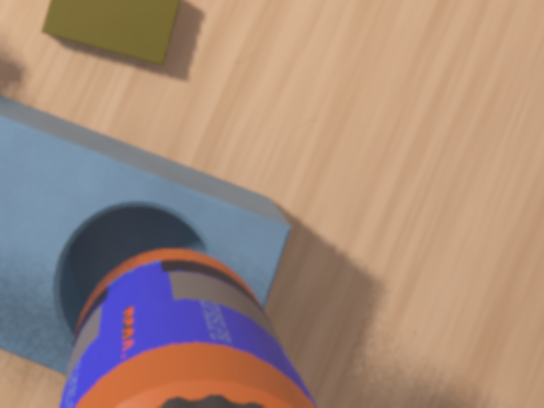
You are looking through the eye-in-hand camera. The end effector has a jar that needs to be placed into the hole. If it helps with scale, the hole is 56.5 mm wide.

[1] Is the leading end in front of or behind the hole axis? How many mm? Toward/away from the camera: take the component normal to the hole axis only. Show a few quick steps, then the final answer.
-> Leading end at [172, 350], hole at [137, 288]
Gap along the axis ≈ 55.3 mm
Pushed straight in, it lands at [168, 285]
Its miss has a component of 3.2 px toward the viewer
Scale that way ≈ 2.95 px/mm
Offset = 3.2 / 2.95 = 1.1 mm
=> in front, 1.1 mm

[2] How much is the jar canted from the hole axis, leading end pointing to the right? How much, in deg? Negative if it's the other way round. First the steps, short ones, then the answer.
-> Leading end at [172, 350]
30 mm back along its center line: [179, 397]
If it were straight, that would be at [175, 402]
The difference has a component of 3.7 px to the right
At about 4.16 px/mm, that's 3.7 / 4.16 = 0.9 mm
Its back end leans asin(0.9 / 30) = 2° that way, so its leading end points to the left
=> -2

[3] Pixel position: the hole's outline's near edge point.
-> [138, 206]

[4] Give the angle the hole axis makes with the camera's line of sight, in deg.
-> 18°
